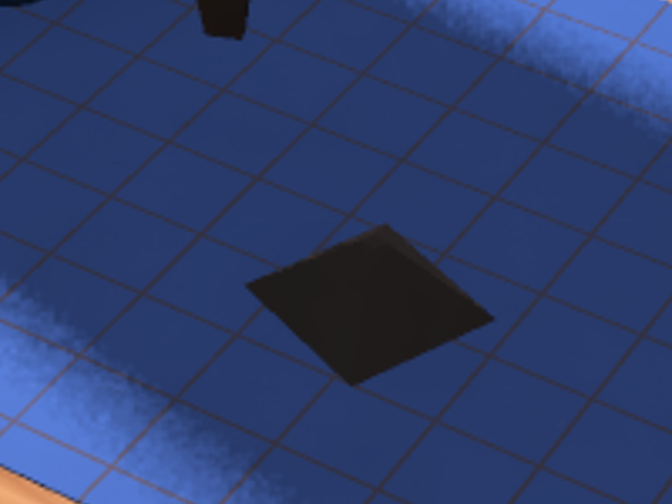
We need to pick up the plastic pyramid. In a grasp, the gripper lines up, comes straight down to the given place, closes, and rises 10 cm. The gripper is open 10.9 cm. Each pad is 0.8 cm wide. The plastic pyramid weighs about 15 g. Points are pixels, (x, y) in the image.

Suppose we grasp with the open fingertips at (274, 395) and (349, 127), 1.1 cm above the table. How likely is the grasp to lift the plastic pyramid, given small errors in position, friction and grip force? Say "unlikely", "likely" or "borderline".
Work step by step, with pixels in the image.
Way in: clear.
The fingers overlap it by 0.4 cm from their tips.
They meet a corner or a slope.
That's too steep for friction to hold.
Answer: unlikely
